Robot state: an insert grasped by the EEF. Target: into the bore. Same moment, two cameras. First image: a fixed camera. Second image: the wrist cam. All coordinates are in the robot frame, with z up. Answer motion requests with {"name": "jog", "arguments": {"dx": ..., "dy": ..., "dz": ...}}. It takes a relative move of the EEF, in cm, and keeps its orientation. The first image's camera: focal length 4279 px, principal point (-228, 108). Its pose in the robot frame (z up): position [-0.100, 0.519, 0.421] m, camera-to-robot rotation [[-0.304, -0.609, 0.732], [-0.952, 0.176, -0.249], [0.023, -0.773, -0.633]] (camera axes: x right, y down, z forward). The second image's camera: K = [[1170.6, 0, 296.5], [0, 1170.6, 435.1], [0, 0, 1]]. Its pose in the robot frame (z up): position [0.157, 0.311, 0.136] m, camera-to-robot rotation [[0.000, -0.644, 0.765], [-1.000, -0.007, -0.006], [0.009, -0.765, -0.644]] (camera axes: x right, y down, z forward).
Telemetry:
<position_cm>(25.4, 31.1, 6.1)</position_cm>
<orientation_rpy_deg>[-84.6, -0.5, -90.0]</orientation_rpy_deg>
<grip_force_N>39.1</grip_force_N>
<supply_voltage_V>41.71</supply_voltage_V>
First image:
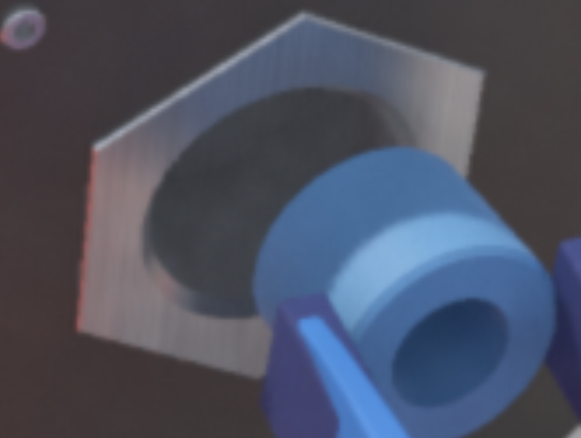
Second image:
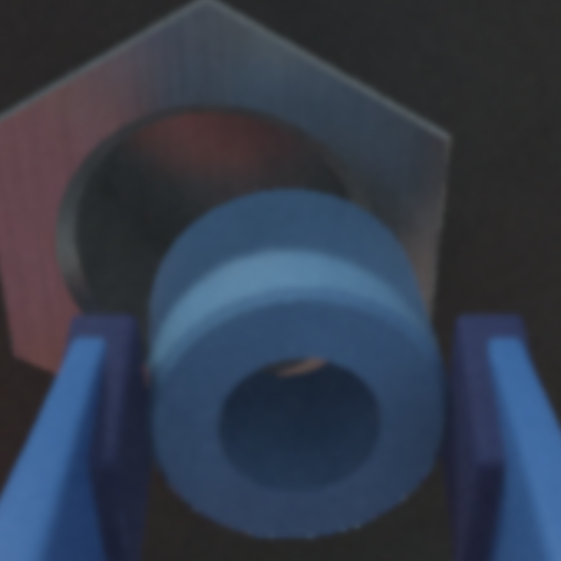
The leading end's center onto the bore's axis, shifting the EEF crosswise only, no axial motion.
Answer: {"name": "jog", "arguments": {"dx": 0.0, "dy": 0.8, "dz": 0.3}}
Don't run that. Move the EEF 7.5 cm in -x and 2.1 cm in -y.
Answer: {"name": "jog", "arguments": {"dx": -7.5, "dy": -2.1, "dz": 0.0}}
